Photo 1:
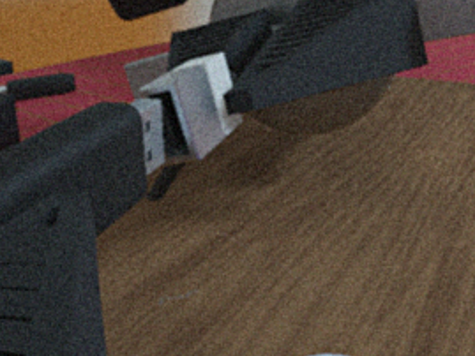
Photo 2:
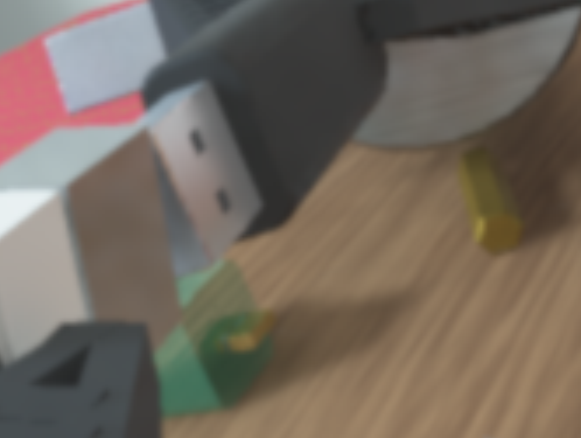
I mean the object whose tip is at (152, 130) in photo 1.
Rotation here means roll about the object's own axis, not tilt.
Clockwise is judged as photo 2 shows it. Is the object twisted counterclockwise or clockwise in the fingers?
counterclockwise
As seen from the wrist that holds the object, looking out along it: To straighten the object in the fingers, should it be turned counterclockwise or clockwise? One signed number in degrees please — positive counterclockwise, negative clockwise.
4
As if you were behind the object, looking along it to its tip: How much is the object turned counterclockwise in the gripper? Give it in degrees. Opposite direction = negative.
-4
